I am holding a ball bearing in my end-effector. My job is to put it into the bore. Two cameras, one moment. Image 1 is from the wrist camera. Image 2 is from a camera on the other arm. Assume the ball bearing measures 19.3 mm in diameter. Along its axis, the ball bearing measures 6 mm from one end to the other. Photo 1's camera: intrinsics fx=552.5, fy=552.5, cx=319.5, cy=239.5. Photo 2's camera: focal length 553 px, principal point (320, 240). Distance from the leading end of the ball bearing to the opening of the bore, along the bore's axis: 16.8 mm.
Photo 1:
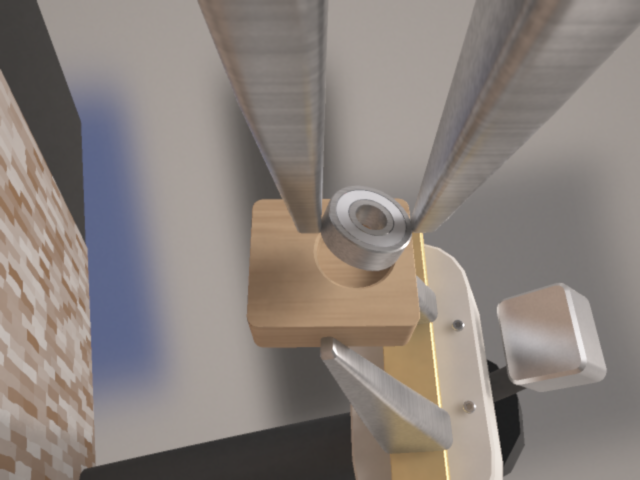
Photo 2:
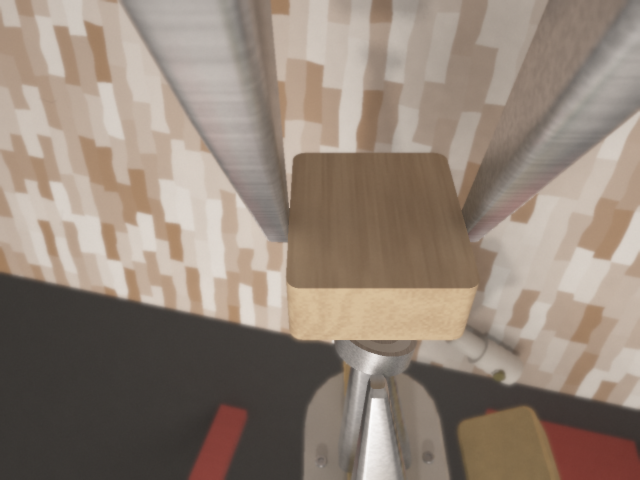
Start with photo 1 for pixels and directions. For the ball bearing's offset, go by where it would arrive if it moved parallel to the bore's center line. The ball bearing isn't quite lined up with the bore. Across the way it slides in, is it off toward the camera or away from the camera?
toward

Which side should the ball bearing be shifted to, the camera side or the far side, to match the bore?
The far side, 4.5 mm.
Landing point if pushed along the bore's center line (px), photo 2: (384, 284)
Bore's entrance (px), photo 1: (355, 251)
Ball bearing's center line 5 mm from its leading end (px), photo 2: (373, 346)
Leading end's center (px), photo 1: (361, 235)
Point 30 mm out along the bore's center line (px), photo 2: (356, 359)
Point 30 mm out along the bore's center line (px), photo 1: (364, 185)
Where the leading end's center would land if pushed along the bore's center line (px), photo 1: (356, 267)
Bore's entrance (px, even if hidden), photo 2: (363, 284)
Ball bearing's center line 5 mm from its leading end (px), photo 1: (369, 221)
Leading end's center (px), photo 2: (378, 329)

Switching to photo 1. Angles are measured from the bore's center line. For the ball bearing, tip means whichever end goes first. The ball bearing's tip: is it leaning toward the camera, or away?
toward
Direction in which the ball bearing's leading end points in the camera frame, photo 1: [-0.29, 0.63, 0.72]

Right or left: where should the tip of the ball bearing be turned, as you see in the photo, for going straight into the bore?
right

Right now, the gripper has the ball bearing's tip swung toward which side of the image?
Left

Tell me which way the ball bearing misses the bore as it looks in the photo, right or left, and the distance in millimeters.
Right, 0.9 millimeters

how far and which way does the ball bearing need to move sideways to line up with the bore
0.9 mm left

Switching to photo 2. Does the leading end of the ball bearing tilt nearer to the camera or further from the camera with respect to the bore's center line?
Further

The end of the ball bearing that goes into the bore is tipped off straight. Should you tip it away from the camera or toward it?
toward
